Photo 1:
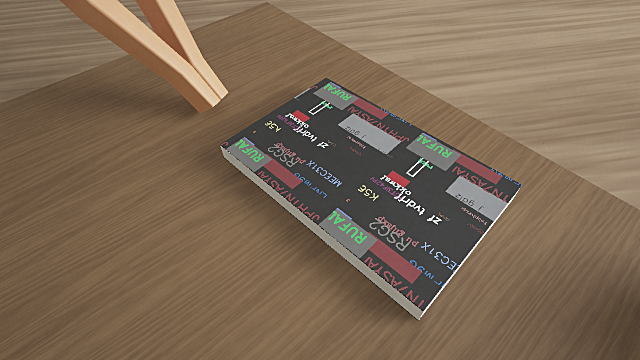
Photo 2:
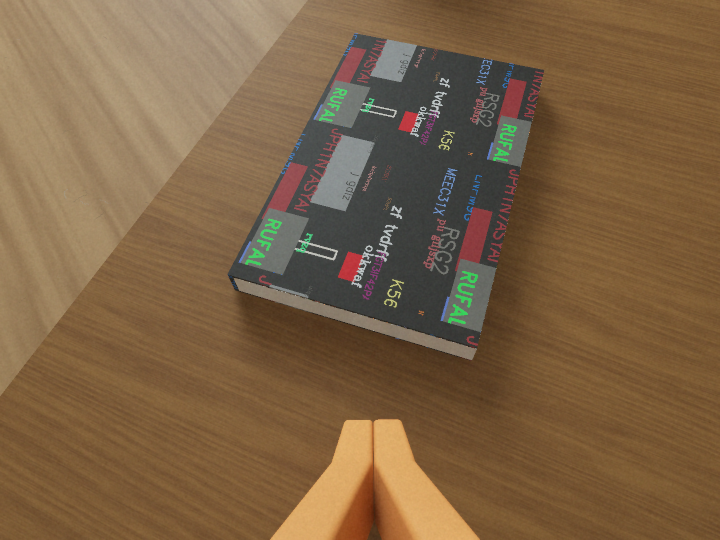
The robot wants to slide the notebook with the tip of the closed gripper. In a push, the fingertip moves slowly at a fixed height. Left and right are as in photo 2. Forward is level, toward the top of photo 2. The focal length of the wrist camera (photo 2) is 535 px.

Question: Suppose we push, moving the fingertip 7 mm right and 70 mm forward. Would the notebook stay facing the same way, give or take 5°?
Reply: Yes

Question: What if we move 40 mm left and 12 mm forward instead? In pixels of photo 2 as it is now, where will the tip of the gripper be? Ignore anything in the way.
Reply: (246, 409)
